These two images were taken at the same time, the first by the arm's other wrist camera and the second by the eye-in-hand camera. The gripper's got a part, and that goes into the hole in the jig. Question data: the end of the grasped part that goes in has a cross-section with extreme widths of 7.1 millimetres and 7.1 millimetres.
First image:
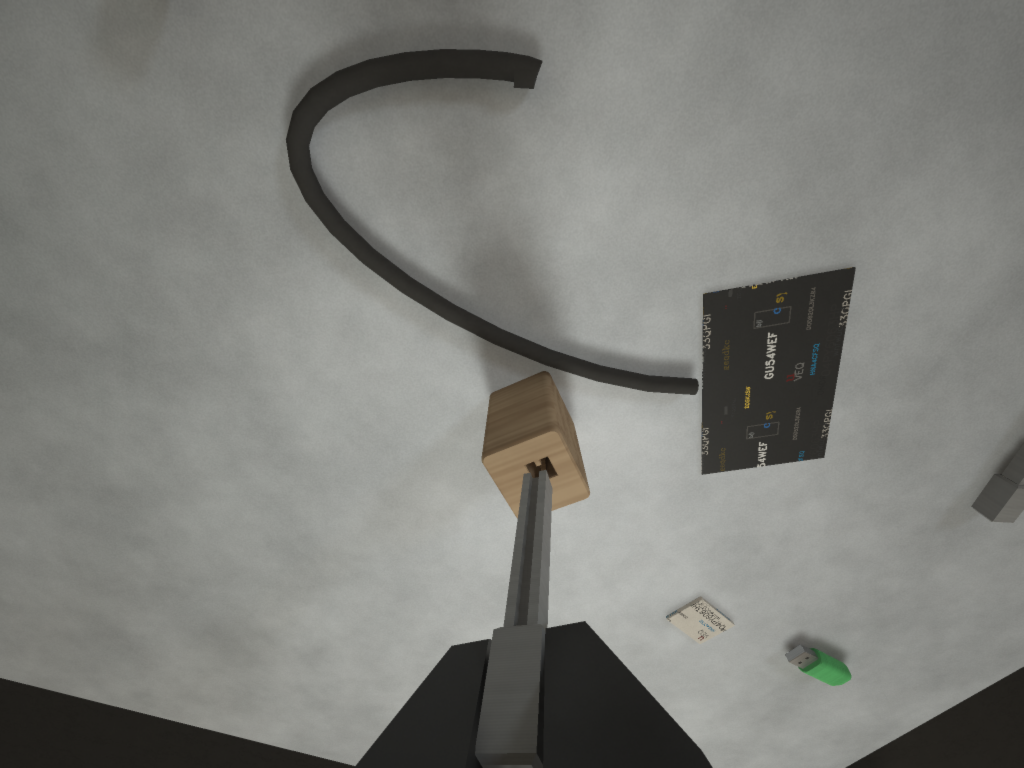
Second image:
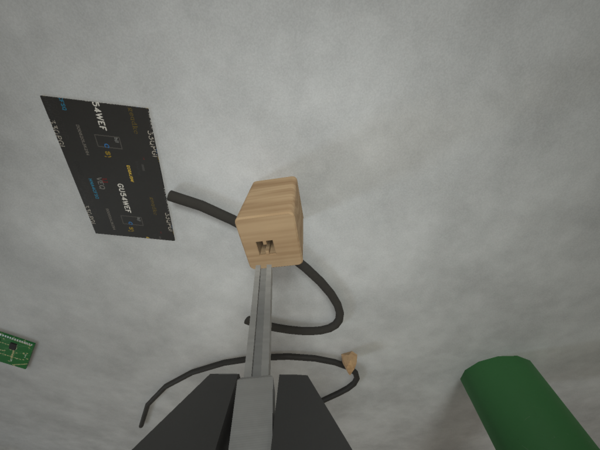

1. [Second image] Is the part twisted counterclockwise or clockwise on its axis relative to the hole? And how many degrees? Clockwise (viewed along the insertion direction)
Clockwise, 8 deg
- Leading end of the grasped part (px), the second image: (264, 270)
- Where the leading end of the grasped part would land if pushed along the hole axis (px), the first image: (536, 459)
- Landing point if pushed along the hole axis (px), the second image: (267, 255)

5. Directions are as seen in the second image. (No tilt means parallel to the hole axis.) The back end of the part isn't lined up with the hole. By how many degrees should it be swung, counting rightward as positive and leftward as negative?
-6°

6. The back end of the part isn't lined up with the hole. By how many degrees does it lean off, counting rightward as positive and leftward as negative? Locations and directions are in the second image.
+6°
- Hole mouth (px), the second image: (266, 248)
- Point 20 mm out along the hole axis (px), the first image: (545, 514)

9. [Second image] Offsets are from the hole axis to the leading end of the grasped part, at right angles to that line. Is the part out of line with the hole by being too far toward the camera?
No

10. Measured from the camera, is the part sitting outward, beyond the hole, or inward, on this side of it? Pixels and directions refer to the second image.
Outward
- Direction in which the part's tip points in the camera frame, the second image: [-0.09, -0.53, 0.84]
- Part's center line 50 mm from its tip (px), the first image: (524, 650)
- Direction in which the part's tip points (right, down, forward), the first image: [0.11, -0.44, 0.89]
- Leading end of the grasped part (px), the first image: (538, 480)
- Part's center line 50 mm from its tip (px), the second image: (256, 392)

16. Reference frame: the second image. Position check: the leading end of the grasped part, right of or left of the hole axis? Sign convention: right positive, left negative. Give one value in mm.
1.4
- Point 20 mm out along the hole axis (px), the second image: (259, 277)
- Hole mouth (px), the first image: (541, 470)
